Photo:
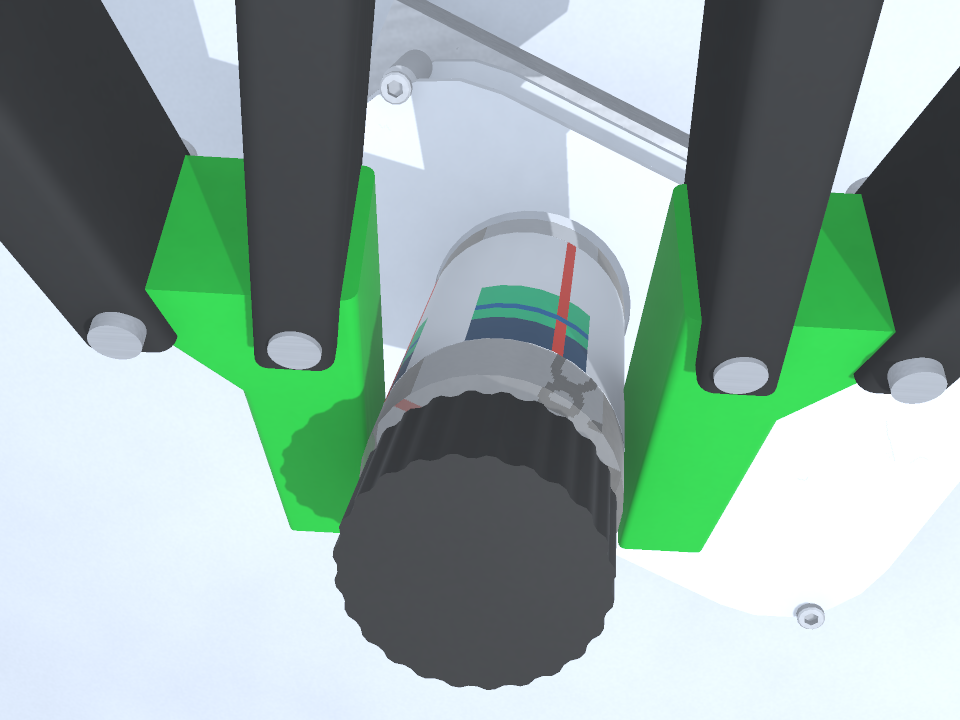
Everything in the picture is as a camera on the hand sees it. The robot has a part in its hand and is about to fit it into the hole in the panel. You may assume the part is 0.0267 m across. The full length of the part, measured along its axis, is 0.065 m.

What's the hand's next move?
Shift the part 1.7 mm to the far side. Then push it straight in.
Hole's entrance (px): [531, 305]
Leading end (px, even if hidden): [529, 304]
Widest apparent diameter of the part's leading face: 159 px
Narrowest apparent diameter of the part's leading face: 146 px
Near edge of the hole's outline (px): [550, 213]
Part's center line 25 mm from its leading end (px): [513, 382]
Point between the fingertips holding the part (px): [498, 478]
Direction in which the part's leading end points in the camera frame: [0.12, -0.42, 0.90]
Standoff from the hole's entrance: 3.7 mm
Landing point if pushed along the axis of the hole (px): [531, 295]
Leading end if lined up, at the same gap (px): [529, 315]
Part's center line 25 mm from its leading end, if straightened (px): [513, 382]
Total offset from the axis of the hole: 1.7 mm
